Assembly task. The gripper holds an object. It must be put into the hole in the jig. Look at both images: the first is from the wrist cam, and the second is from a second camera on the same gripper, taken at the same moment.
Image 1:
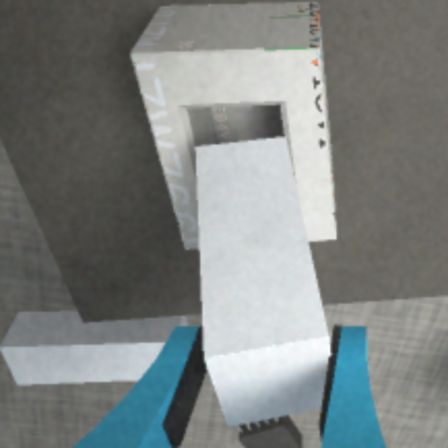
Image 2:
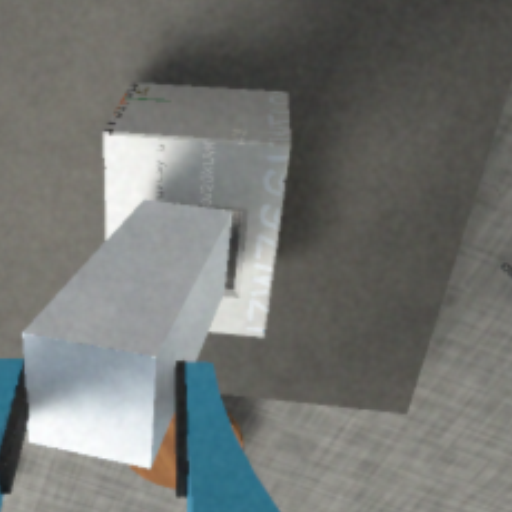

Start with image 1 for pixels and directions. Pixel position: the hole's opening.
(241, 151)

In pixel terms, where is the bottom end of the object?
(248, 178)

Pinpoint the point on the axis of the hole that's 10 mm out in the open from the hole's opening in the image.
(237, 169)

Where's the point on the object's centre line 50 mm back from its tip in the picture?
(266, 309)

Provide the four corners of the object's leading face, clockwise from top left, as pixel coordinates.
(195, 146), (285, 136), (295, 206), (213, 217)

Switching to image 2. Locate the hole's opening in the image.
(192, 251)

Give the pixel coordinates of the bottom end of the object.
(184, 247)

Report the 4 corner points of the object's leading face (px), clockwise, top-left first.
(143, 199), (232, 211), (224, 293), (140, 280)

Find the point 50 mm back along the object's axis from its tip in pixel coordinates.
(125, 342)

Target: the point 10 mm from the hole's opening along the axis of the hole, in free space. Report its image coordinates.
(188, 270)

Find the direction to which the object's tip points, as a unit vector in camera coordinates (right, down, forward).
[0.27, -0.45, 0.85]

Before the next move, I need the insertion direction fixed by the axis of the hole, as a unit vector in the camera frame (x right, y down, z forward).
[0.14, -0.57, 0.81]

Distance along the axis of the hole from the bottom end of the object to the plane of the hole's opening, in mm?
6.5 mm

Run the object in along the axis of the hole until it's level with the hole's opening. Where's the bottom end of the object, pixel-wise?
(187, 235)

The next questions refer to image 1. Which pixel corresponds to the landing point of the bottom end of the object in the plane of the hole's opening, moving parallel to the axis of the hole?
(250, 166)

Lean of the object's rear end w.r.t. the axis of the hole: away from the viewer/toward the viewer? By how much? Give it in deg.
Away, 4 deg

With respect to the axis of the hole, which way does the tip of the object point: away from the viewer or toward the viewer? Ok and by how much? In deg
Toward, 4 deg

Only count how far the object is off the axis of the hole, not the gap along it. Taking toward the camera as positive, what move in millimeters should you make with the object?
3.9 mm

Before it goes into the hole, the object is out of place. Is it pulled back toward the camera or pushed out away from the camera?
Pushed out

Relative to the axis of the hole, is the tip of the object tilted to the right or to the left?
Left

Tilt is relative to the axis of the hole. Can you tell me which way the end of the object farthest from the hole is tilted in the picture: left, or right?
Right

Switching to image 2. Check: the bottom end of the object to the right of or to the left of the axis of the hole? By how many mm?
Left, 2.3 mm

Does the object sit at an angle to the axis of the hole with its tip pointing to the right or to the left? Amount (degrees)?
Right, 8 deg
